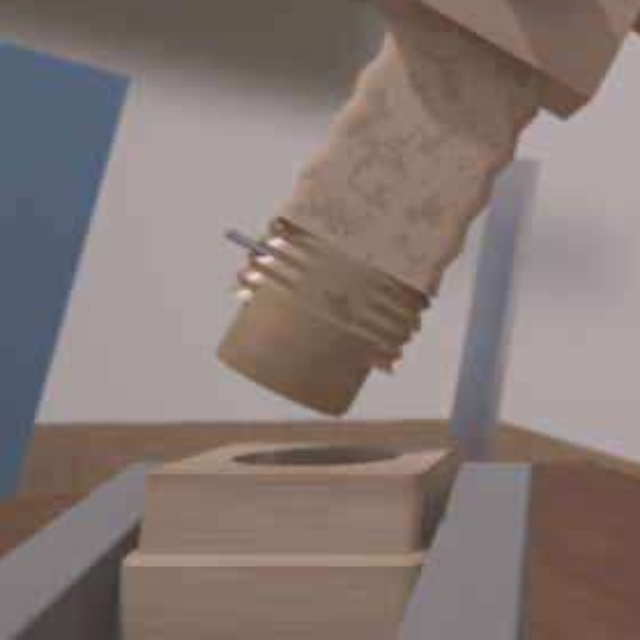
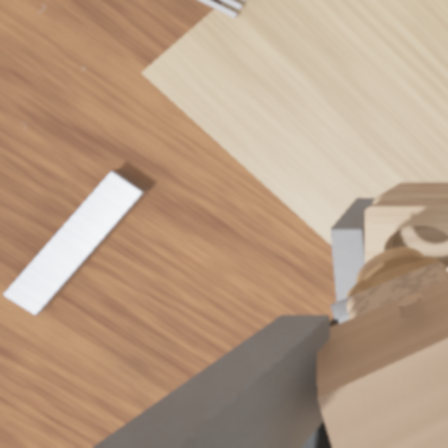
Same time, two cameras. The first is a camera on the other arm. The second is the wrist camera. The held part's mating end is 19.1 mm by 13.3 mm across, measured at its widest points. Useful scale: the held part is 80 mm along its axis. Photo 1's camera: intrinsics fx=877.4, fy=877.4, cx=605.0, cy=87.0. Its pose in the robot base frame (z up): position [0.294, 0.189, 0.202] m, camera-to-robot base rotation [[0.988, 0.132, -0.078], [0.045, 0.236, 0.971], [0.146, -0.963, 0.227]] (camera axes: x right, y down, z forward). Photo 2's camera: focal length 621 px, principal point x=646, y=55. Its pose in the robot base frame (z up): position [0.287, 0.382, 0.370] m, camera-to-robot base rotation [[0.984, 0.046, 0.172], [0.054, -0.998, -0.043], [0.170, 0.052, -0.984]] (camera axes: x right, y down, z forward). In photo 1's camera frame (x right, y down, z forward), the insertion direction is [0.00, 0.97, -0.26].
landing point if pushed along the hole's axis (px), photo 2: x=403, y=260
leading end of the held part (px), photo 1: x=279, y=385
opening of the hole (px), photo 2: x=419, y=251
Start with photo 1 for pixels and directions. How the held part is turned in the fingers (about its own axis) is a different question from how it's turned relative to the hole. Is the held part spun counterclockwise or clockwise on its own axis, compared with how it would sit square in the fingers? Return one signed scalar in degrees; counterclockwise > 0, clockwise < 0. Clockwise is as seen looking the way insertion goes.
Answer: 15
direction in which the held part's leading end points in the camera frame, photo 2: [-0.47, 0.02, 0.88]
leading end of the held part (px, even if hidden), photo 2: x=391, y=271
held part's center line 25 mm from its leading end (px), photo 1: x=379, y=216
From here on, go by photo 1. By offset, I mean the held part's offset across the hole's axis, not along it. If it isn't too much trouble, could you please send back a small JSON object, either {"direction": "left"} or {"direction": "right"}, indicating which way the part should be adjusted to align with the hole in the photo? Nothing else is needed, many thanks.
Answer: {"direction": "right"}
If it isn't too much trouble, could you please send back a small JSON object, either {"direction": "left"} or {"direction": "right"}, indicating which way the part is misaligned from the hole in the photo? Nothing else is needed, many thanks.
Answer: {"direction": "left"}
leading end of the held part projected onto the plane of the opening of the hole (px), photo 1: x=272, y=459
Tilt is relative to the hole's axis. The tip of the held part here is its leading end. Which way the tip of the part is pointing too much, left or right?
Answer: It points too much to the left.
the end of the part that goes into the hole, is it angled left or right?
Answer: left
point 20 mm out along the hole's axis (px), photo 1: x=329, y=300
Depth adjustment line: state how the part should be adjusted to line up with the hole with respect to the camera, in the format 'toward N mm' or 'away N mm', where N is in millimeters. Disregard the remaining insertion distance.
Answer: away 1.0 mm
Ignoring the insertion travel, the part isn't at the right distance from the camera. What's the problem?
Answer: It's too close to the camera.
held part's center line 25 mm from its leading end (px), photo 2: x=402, y=299
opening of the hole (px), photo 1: x=317, y=456
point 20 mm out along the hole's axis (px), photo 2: x=394, y=276
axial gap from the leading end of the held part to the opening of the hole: 9.1 mm
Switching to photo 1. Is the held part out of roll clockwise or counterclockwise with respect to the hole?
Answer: counterclockwise
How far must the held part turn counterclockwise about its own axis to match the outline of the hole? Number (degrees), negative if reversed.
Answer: -15
